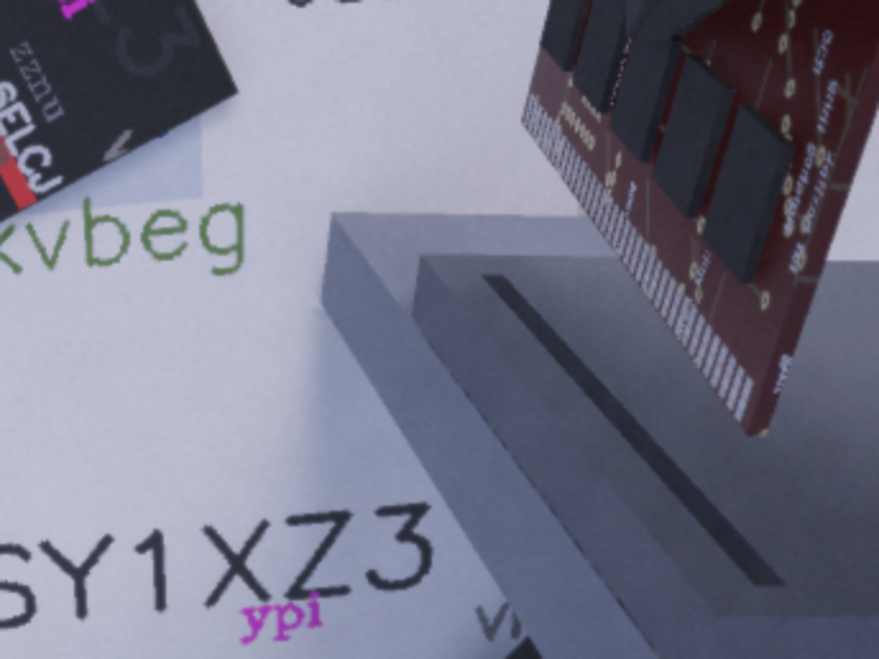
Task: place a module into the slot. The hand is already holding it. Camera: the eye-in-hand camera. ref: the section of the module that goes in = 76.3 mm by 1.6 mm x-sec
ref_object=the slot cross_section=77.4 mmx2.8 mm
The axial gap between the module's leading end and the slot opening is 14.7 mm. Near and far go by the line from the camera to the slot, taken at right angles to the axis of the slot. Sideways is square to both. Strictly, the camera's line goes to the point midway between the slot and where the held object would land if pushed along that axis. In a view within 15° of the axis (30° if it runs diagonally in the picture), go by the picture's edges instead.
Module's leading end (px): [620, 253]
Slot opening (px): [605, 401]
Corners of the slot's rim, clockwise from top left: [481, 276], [504, 276], [784, 582], [751, 582]
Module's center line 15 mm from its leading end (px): [663, 101]
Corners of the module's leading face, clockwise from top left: [523, 128], [537, 129], [757, 428], [738, 427]
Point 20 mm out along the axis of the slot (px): [645, 205]
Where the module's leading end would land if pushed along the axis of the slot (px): [592, 394]
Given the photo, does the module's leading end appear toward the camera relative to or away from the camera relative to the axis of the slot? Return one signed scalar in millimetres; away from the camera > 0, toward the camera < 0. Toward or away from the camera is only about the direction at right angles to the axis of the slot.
+1
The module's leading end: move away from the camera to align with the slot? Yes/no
No
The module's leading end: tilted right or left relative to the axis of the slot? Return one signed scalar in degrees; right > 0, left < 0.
-4
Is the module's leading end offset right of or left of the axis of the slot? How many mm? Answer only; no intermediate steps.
Left, 1 mm
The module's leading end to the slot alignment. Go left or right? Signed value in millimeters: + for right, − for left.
+1
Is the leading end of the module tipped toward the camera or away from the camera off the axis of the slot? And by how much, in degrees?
Away, 3°
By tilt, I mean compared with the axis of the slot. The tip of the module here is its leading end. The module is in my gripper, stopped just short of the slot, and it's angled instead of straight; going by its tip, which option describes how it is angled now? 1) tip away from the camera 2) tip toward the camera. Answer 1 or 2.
1
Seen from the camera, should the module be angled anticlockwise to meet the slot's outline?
Yes
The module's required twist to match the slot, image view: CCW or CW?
CCW
